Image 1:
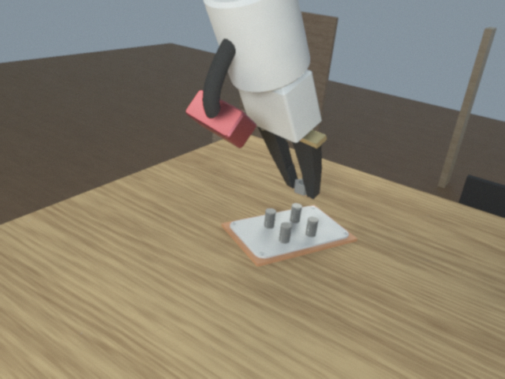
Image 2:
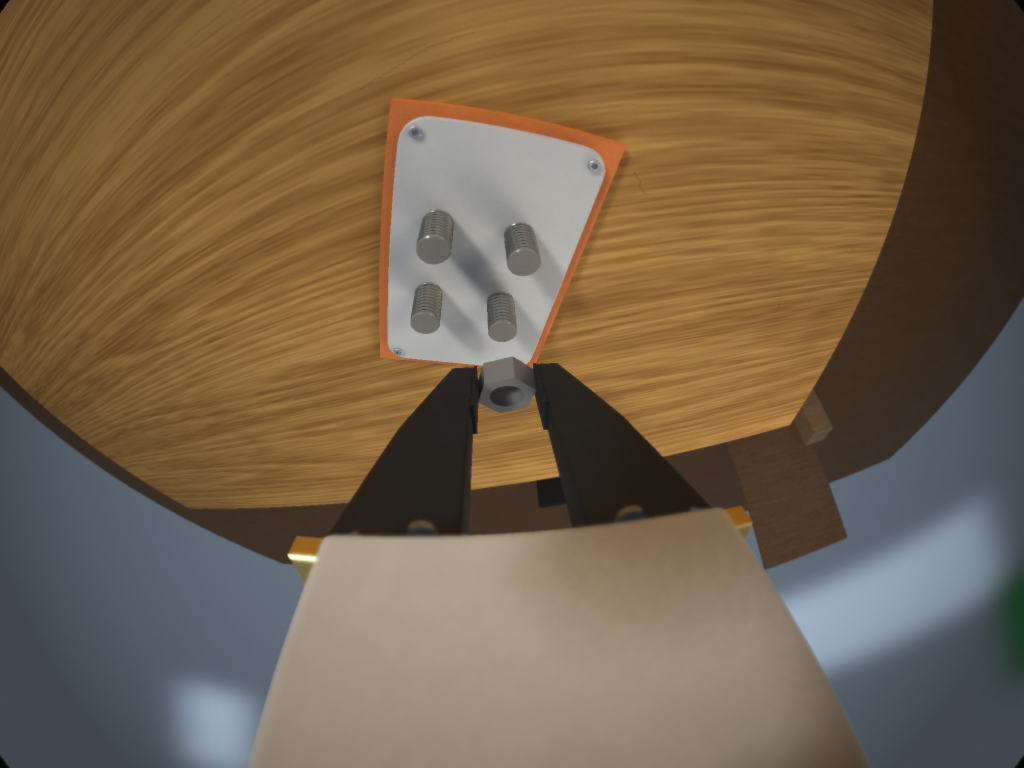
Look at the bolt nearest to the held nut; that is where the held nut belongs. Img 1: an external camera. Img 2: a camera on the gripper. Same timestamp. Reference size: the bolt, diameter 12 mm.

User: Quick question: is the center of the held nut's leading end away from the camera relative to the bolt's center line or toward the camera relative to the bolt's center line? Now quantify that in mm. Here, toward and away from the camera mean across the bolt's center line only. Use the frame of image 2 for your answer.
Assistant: away, 6.4 mm

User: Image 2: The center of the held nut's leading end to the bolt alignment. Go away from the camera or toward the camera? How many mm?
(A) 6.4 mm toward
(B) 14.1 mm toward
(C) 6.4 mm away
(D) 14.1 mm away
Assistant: A
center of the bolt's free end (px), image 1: (297, 205)
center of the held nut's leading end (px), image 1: (302, 191)
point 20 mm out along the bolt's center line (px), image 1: (299, 189)
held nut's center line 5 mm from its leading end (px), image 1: (303, 186)
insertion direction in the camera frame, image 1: [-0.09, 0.89, 0.45]
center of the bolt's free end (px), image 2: (502, 332)
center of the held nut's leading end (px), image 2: (505, 374)
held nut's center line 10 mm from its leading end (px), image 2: (506, 396)
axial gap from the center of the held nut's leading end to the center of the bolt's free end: 16.4 mm
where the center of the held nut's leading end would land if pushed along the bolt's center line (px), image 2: (503, 343)
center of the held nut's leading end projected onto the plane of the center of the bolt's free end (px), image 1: (300, 204)
